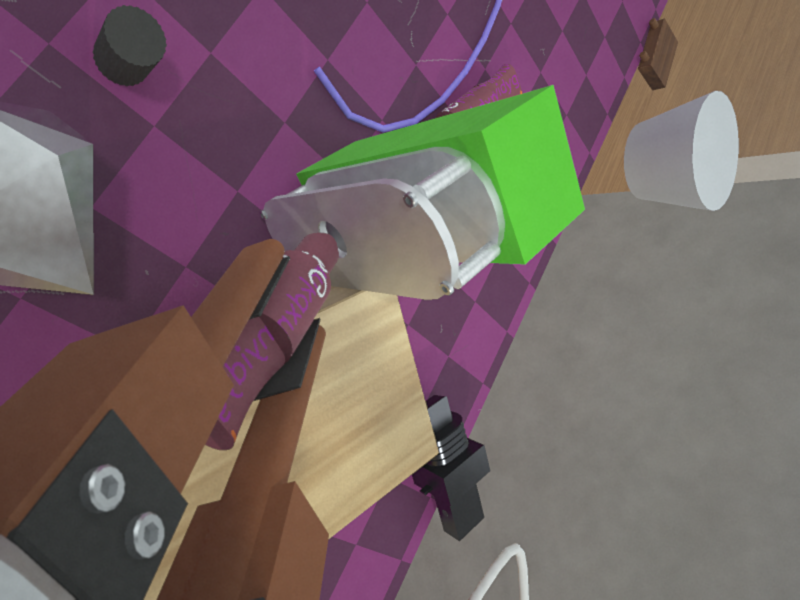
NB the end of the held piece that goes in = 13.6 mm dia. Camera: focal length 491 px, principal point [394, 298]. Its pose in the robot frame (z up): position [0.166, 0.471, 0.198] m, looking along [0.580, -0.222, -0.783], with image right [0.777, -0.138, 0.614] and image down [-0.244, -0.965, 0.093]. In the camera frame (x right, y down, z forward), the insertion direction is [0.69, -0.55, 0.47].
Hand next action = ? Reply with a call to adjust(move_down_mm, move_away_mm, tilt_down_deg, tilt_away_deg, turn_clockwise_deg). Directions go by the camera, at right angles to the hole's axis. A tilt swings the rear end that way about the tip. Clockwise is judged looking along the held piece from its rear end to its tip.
adjust(0.1, -1.7, -13, 29, 0)

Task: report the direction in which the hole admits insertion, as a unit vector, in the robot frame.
[0.94, 0.33, 0.00]

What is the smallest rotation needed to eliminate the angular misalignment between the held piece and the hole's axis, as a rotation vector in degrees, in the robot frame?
[10, -29, -5]

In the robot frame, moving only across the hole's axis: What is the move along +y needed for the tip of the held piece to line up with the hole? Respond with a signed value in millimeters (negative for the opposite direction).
0

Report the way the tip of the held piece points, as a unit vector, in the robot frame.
[0.78, 0.36, -0.51]
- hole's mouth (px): [332, 239]
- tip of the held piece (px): [324, 244]
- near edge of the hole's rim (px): [340, 234]
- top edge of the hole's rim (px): [320, 222]
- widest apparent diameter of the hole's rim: 41 px
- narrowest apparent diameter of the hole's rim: 18 px
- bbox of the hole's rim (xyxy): [318, 221, 346, 257]
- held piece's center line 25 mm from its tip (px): [295, 284]
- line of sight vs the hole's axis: 64 degrees
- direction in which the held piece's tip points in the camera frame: [0.25, -0.58, 0.77]
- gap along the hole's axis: 2 mm
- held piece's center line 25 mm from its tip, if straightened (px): [265, 282]
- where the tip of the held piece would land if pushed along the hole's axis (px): [330, 240]
